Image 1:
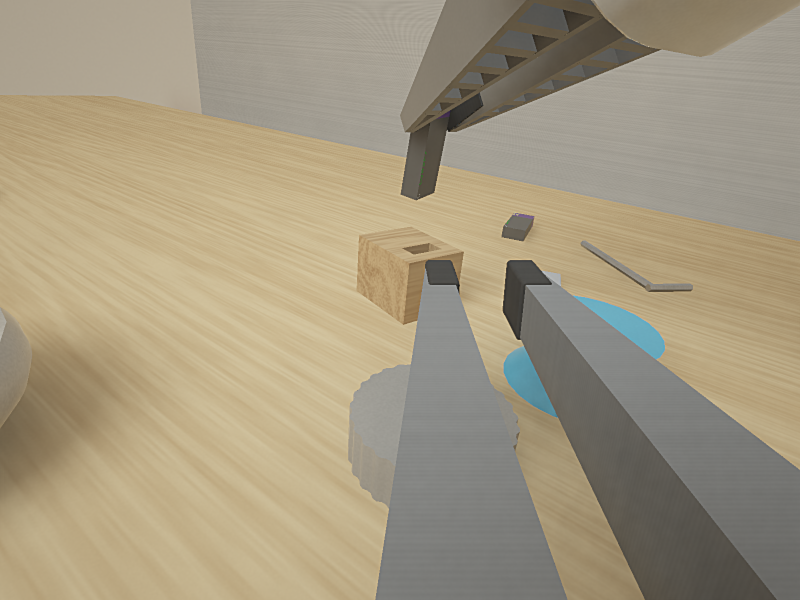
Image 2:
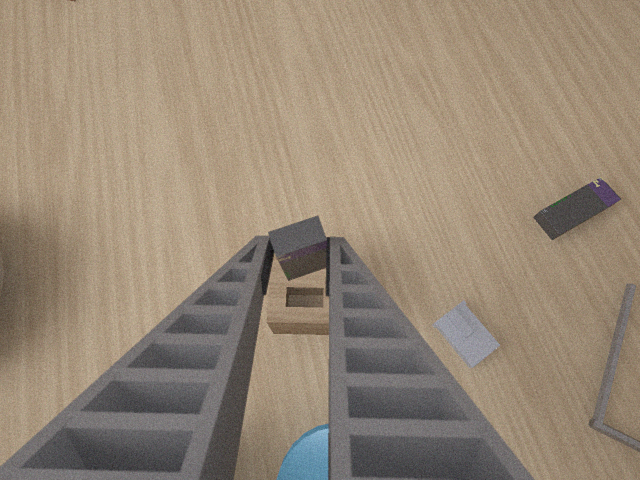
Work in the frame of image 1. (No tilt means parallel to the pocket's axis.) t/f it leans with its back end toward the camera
true
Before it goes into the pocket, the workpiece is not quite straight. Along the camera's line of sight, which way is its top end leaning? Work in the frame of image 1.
Toward the camera
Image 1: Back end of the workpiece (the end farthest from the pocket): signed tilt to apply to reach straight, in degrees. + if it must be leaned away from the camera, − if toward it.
5°
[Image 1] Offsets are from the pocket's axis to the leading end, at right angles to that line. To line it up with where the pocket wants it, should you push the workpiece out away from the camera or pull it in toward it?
Pull in
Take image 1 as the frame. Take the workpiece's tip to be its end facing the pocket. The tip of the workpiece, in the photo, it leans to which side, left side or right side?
left
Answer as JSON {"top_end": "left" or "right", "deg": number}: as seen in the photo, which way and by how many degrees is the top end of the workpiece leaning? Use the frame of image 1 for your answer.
{"top_end": "right", "deg": 5}
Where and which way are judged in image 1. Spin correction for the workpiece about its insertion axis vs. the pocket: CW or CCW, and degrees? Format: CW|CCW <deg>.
CW 20
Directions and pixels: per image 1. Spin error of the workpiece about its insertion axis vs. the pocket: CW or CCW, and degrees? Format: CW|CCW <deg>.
CCW 20
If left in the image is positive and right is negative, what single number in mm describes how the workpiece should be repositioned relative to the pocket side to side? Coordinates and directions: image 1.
-4.3 mm
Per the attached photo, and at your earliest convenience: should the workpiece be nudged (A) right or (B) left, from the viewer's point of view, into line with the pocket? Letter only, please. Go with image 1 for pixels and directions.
A
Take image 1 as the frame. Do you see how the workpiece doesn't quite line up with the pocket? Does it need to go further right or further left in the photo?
It needs to go further right.
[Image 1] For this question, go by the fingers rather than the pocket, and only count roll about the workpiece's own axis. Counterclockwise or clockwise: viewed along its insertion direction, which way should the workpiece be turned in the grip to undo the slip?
It should be turned clockwise in the grip.
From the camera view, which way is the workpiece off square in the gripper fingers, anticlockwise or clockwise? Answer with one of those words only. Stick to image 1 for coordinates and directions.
anticlockwise
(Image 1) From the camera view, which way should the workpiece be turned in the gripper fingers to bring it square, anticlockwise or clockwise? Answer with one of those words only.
clockwise
